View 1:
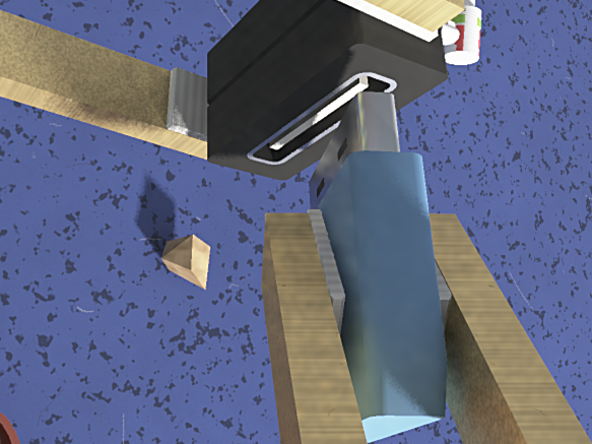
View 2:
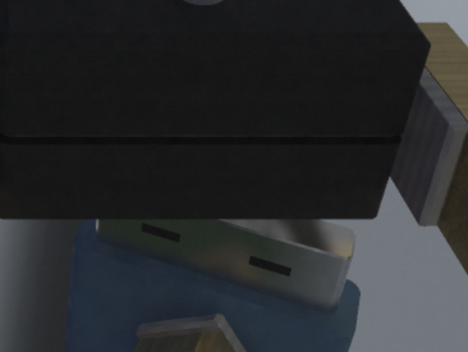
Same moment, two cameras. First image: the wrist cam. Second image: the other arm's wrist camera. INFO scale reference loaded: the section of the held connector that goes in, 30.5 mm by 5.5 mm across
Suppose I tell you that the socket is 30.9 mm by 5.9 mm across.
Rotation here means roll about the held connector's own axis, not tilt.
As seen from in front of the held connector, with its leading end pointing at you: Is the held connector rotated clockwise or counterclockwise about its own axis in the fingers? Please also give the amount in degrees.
4° counterclockwise
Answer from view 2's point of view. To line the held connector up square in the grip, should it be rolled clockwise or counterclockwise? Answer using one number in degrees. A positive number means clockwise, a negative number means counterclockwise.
4
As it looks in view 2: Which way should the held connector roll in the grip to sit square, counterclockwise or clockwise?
Clockwise
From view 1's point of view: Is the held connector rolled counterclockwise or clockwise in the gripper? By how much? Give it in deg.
4° clockwise
